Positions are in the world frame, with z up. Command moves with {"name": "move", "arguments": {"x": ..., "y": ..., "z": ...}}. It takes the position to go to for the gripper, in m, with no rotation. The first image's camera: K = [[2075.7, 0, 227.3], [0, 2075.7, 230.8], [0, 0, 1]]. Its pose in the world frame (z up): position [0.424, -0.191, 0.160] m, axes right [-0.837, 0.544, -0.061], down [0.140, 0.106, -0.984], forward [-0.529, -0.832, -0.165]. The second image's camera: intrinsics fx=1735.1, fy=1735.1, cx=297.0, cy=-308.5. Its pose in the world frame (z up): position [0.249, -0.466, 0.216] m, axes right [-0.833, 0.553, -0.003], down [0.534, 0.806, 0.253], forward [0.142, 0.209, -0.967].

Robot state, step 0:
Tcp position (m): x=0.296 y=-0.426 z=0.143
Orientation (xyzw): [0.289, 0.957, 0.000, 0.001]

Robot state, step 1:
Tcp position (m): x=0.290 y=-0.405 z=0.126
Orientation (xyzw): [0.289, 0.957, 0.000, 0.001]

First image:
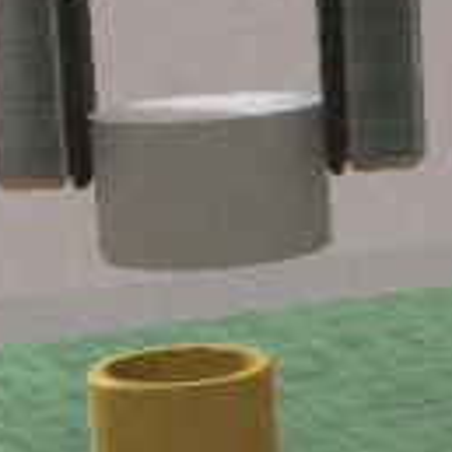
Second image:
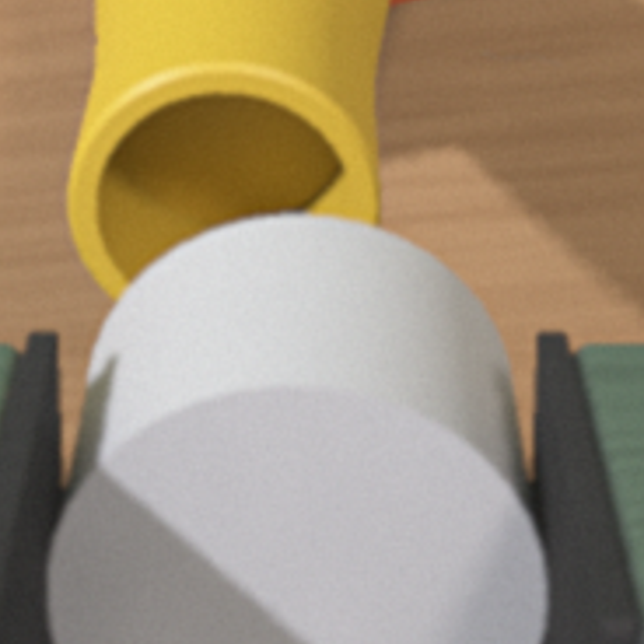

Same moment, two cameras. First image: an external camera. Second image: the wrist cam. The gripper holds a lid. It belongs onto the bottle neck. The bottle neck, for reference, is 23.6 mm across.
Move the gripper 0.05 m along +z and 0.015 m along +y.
{"name": "move", "arguments": {"x": 0.290, "y": -0.390, "z": 0.176}}
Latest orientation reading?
[0.289, 0.957, 0.000, 0.001]
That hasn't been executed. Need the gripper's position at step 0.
x=0.296 y=-0.426 z=0.143
